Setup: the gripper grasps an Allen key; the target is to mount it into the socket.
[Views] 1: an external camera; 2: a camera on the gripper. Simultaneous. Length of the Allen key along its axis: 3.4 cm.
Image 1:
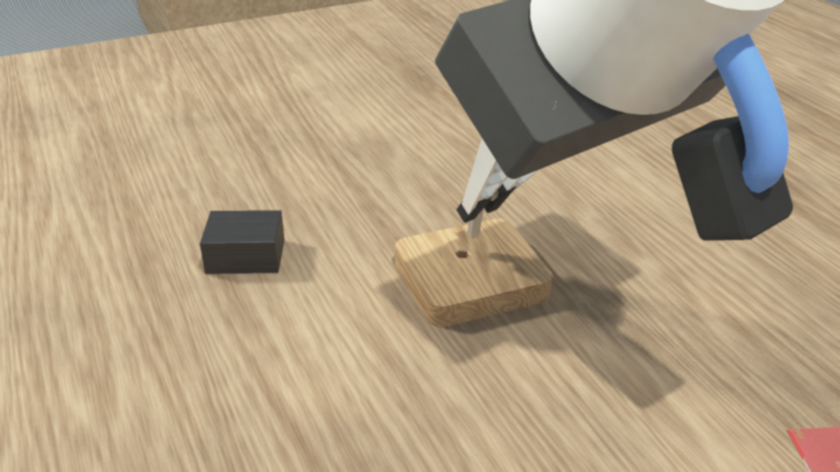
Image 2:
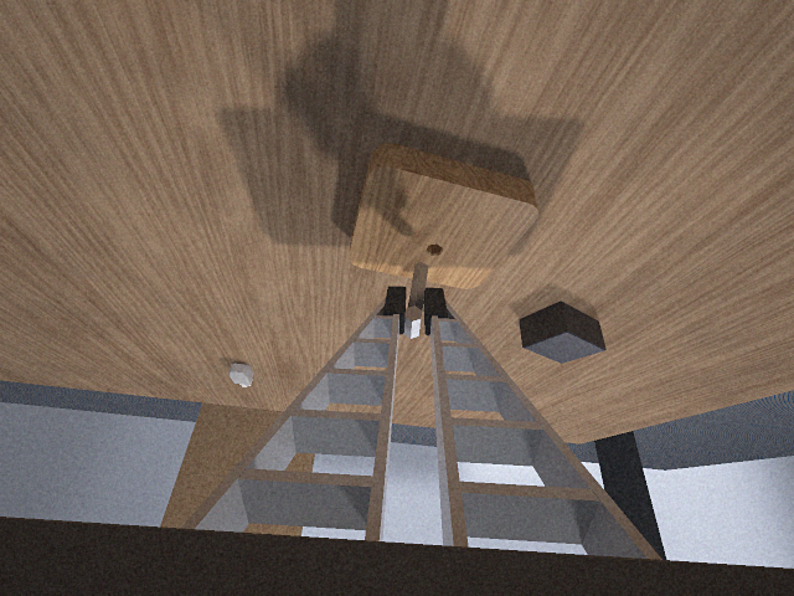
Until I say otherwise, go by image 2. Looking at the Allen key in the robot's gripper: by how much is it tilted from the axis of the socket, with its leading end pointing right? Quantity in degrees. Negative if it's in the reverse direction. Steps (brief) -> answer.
Leading end at [421, 266]
30 mm back along its center line: [412, 325]
If it were straight, that would be at [419, 326]
The difference has a component of 6.8 px left
At about 2.49 px/mm, that's 6.8 / 2.49 = 2.7 mm
Its rear end leans asin(2.7 / 30) = 5° that way, so its leading end points right
=> +5

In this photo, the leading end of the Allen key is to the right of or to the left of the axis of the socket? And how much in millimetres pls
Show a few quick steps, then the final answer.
Leading end at [421, 266], socket at [434, 250]
Gap along the axis ≈ 10.7 mm
Pushed straight in, it lands at [422, 247]
Its miss has a component of 11.9 px left
Scale that way ≈ 2.17 px/mm
Offset = 11.9 / 2.17 = 5.5 mm
=> 5.5 mm left

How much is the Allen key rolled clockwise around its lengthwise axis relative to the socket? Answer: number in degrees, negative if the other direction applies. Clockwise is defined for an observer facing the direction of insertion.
-15

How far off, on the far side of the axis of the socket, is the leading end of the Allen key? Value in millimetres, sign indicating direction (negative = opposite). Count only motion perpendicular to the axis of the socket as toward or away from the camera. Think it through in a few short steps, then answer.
Image 2: leading end at [421, 266], socket at [434, 250]
Image 1: leading end at [473, 235], socket at [462, 253]
Let g be the gap along the axis, d the offset away from image 2's camera, and s the offset to the right in image 2
s ≈ -5.5 mm
In image 2 it looks 7.2 mm out along the axis: 0.78 g + 0.63 d + 0.01 s = 7.2
In image 1 it looks 5.2 mm across the axis (right is positive): -0.67 d - 0.74 s = 5.2
Solving: g = 10.7 mm, d = -1.7 mm
=> -1.7

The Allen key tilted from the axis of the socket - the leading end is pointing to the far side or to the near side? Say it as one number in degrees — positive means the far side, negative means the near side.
+2

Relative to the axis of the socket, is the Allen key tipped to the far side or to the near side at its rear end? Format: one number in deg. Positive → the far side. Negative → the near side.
-2

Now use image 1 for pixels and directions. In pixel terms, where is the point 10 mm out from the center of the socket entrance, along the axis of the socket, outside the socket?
[463, 238]

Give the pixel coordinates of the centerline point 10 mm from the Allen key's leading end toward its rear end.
[475, 219]

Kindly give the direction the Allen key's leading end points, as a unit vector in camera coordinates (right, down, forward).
[-0.09, 0.84, 0.53]

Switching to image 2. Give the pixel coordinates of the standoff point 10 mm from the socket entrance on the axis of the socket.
[433, 267]

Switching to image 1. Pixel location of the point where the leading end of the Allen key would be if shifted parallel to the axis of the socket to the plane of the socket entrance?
[472, 251]
